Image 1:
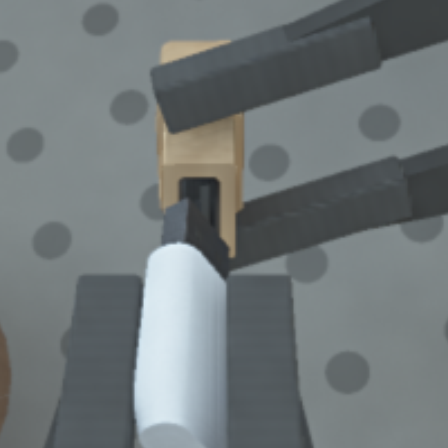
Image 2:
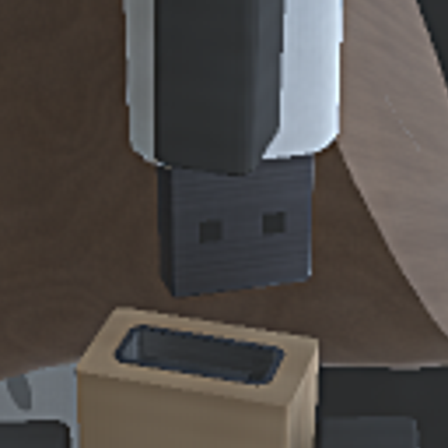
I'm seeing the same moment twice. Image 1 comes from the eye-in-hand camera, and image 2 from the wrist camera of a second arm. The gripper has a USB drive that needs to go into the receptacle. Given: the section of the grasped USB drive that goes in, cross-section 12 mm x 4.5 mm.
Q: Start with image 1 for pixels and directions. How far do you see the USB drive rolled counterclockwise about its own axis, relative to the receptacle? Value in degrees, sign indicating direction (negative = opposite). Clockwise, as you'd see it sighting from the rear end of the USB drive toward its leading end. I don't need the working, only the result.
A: 32
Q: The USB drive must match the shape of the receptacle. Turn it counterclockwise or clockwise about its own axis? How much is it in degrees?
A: clockwise, 32 deg
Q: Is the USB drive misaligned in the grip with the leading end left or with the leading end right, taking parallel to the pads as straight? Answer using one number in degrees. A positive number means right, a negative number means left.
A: 2
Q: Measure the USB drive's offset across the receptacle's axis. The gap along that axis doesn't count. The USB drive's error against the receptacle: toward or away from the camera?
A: Toward
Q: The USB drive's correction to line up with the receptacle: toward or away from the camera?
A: Away
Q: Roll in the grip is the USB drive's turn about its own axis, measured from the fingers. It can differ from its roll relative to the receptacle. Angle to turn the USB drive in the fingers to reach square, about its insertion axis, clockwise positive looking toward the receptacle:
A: +32°
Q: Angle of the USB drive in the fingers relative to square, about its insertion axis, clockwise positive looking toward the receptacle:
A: -32°
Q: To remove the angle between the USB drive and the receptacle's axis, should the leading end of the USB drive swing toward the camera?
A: no
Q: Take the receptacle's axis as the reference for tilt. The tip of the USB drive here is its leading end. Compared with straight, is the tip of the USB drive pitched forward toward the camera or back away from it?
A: The tip is pitched forward toward the camera.
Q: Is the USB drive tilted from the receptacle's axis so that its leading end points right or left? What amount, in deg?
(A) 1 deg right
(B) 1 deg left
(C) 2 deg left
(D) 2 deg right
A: D
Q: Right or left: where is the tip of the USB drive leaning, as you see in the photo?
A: right
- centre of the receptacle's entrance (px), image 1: (199, 212)
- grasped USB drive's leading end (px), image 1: (197, 228)
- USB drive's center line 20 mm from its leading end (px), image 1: (191, 320)
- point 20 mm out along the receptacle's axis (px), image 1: (197, 296)
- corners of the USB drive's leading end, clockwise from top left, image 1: (163, 207), (188, 195), (231, 247), (206, 258)
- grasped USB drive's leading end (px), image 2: (235, 279)
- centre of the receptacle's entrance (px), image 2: (199, 354)
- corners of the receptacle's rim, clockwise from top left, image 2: (138, 328), (278, 351), (262, 381), (119, 358)
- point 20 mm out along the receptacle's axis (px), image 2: (201, 138)
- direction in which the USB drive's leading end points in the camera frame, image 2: [-0.01, 0.84, 0.55]
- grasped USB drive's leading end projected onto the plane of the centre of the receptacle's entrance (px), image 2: (233, 359)
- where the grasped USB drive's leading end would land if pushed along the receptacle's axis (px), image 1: (198, 197)
